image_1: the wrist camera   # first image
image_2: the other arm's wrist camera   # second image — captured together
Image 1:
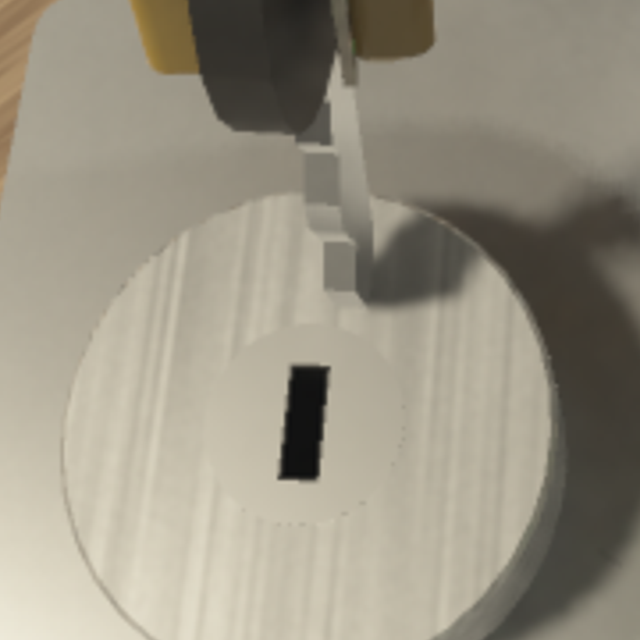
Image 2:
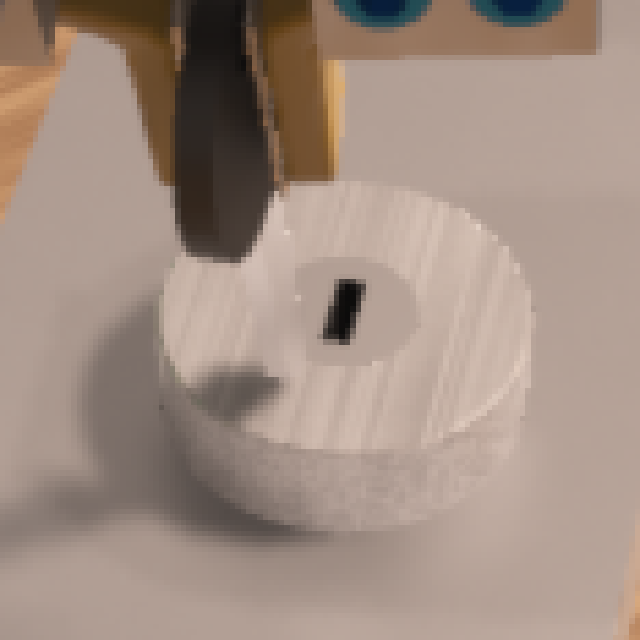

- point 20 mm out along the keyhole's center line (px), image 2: (348, 134)
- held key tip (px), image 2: (291, 361)

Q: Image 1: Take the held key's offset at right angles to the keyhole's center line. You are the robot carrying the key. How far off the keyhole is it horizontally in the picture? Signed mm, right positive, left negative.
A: +3.2 mm

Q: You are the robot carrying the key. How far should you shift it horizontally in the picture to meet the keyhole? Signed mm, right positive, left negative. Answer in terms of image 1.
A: -3.2 mm
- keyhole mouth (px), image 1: (304, 422)

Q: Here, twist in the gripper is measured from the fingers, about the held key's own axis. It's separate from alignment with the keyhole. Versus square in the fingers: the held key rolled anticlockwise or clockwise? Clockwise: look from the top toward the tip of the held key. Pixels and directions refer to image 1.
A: clockwise

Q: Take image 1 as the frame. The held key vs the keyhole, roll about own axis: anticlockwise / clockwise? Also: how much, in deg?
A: 1° clockwise
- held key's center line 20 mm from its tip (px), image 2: (263, 228)

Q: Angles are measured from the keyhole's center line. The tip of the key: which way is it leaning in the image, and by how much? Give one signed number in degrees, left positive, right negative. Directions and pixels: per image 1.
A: 4°
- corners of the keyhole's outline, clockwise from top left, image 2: (338, 277), (367, 282), (349, 345), (319, 340)
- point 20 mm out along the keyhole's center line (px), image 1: (225, 331)

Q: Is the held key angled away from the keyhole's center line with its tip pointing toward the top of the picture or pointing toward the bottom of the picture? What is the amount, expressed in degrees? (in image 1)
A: 13° down
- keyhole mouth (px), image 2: (343, 311)
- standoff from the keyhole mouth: 1.6 mm

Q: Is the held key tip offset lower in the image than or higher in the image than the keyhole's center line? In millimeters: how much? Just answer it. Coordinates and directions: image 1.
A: 7.7 mm higher

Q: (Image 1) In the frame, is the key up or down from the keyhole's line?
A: It's up from the line in the frame.
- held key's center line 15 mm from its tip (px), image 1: (330, 156)
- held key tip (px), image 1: (354, 294)
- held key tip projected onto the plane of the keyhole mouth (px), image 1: (358, 301)
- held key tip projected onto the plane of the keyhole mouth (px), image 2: (291, 375)
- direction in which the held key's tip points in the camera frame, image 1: [0.03, 0.60, 0.80]
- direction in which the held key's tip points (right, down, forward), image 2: [0.13, 0.41, 0.90]
